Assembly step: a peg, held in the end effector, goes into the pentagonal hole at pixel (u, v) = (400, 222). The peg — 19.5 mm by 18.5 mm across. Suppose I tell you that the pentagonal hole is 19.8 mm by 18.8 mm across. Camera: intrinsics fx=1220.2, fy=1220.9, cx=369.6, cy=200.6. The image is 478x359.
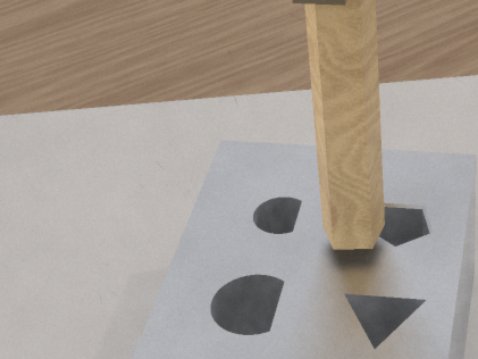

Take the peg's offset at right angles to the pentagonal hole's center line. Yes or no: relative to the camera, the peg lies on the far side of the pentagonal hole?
No
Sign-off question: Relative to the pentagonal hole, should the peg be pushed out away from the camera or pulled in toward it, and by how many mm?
Out away from the camera, 7.9 mm
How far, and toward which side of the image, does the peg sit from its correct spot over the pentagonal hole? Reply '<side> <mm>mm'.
left 14.8mm
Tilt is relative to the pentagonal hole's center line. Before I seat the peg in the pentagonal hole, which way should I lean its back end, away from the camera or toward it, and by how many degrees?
Toward the camera, by 2 degrees.
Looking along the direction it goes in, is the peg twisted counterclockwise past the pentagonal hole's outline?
No.
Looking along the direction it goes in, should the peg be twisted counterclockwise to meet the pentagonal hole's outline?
Yes.
